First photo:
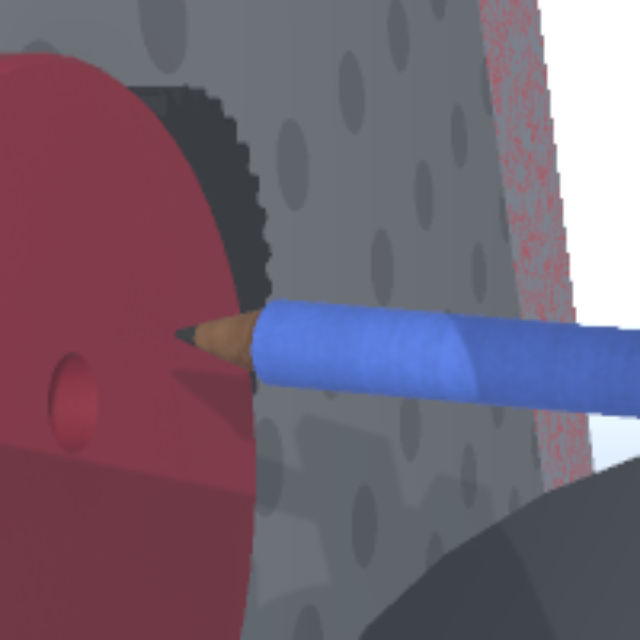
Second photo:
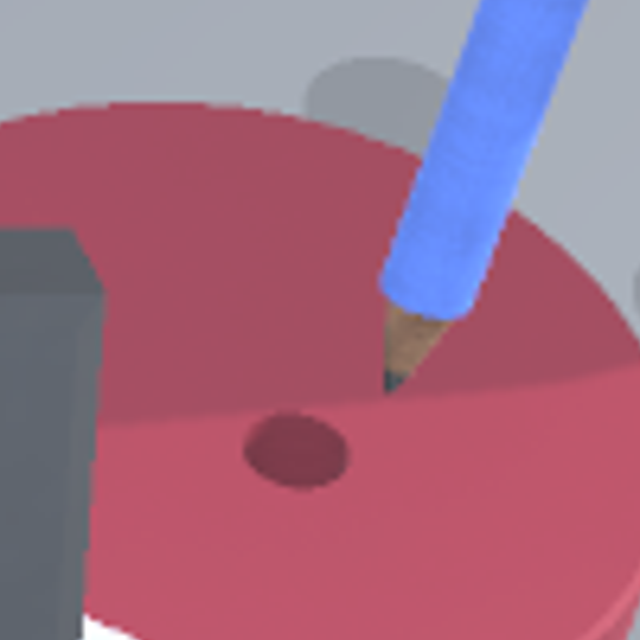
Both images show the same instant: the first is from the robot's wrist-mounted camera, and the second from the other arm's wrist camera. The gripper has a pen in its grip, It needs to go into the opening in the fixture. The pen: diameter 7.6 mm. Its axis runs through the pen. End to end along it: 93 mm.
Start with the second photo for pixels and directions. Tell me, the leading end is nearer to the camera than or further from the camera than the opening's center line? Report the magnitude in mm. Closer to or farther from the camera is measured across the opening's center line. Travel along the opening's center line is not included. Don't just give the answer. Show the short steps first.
The second photo: leading end at [389, 392], opening at [295, 450]
The first photo: leading end at [177, 334], opening at [73, 402]
Let g be the gap along the axis, d the offset away from the second photo's camera, and s the offset to the right in the second photo
s ≈ 6.2 mm
In the second photo it looks 6.1 mm out along the axis: 0.75 g + 0.66 d - 0.01 s = 6.1
In the first photo it looks 8.1 mm out along the axis: 0.9 g - 0.24 d - 0.36 s = 8.1
Solving: g = 10.7 mm, d = -2.8 mm
Answer: 2.8 mm nearer
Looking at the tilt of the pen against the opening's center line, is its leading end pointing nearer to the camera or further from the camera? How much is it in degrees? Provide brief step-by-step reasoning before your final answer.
If it were straight, the pen would be seen about 49° from end-on
It's seen about 61° from end-on
Its tail end leans 61 - 49 = 12° further from the camera, so its leading end points nearer to the camera
Answer: 12° nearer
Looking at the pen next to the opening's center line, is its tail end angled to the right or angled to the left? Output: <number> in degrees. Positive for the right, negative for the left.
+4
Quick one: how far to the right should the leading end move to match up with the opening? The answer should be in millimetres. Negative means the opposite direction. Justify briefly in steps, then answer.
Leading end at [389, 392], opening at [295, 450]
Gap along the axis ≈ 10.7 mm
Pushed straight in, it lands at [362, 489]
Its miss has a component of 73.9 px to the right
Scale that way ≈ 11.88 px/mm
Offset = 73.9 / 11.88 = 6.2 mm
Answer: -6.2
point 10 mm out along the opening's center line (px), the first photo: [186, 399]
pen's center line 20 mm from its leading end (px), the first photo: [390, 352]
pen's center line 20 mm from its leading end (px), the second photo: [470, 171]
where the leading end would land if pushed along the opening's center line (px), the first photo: [53, 337]
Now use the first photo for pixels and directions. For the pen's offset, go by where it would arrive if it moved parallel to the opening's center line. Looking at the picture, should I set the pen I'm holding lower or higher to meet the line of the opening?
lower
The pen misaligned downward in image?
No
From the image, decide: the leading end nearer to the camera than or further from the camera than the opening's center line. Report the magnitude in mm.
3.4 mm nearer
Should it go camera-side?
No.
